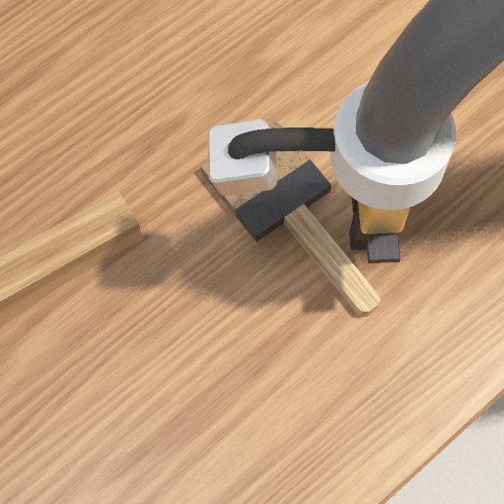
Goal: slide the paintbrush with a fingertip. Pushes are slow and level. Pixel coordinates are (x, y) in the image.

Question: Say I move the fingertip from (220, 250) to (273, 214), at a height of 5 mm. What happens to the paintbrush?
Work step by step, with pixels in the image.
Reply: In the image, it goes mostly right.
The center of mass is at (286, 203).
The push's line passes through the center of mass.
Pushing right, through the center of mass, slides it with almost no turn.
Answer: It slides along with almost no turn.
